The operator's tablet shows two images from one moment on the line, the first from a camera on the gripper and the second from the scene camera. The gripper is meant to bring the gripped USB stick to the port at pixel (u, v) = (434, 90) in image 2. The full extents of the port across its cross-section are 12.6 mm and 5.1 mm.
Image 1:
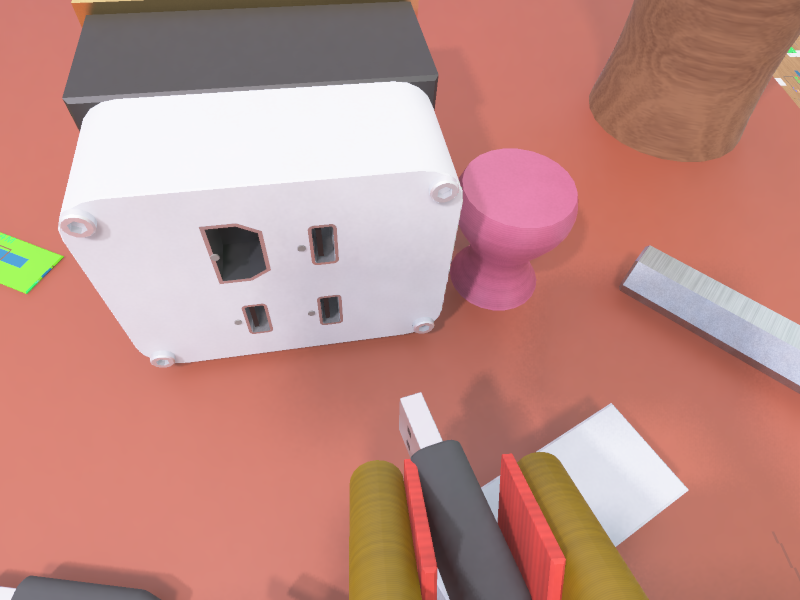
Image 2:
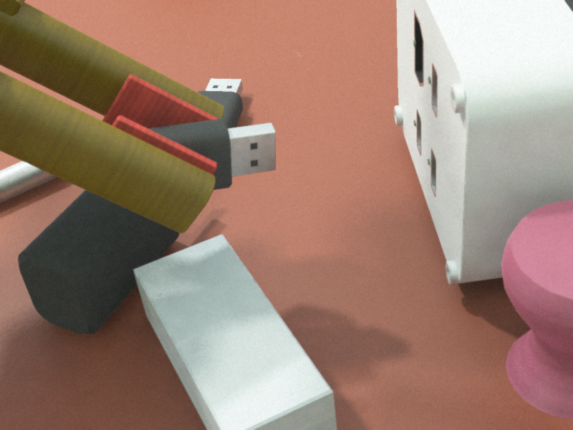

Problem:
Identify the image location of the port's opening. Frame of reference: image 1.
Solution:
[323, 245]
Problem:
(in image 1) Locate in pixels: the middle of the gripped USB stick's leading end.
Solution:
[409, 410]
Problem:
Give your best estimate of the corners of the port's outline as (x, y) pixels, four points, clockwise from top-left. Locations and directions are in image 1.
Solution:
[311, 228], [333, 226], [335, 260], [315, 263]
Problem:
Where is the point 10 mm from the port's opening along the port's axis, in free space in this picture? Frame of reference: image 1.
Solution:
[328, 277]
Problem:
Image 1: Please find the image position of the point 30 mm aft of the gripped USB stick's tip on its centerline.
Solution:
[472, 561]
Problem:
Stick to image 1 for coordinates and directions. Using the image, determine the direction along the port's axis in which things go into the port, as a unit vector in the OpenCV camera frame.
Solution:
[-0.18, -0.81, 0.56]
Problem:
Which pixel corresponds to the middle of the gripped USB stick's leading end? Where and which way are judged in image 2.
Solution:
[273, 146]
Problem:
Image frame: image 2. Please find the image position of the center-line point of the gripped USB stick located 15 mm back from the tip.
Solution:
[215, 154]
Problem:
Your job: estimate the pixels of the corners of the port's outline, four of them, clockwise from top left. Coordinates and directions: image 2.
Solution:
[432, 65], [437, 75], [436, 115], [432, 105]
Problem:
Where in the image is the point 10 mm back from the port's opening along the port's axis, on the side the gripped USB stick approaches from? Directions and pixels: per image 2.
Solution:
[397, 95]
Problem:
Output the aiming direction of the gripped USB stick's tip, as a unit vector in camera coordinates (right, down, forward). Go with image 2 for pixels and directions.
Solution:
[0.97, -0.15, 0.20]
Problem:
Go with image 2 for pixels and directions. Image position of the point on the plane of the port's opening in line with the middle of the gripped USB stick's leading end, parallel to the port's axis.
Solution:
[445, 123]
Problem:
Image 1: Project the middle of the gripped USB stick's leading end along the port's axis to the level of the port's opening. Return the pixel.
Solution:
[375, 245]
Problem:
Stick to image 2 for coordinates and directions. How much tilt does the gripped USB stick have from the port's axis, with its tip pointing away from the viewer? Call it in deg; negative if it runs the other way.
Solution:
11.0
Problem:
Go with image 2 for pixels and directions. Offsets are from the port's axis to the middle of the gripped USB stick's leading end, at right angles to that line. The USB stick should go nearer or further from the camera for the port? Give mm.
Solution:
Further, 9.1 mm.
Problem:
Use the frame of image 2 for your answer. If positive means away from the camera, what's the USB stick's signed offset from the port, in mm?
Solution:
-9.1 mm
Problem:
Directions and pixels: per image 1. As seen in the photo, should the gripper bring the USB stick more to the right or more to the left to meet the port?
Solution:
It should bring it more to the left.
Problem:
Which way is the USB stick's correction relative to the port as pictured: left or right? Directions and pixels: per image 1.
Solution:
Left
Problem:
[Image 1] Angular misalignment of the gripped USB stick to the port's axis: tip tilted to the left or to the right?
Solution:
left
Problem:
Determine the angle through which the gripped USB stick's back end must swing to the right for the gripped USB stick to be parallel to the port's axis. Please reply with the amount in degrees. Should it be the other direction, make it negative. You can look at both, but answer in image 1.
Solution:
-9.7
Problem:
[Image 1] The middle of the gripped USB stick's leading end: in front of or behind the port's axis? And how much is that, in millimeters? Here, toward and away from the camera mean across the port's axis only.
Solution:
behind, 3.1 mm
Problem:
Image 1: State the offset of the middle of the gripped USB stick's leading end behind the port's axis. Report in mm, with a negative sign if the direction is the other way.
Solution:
3.1
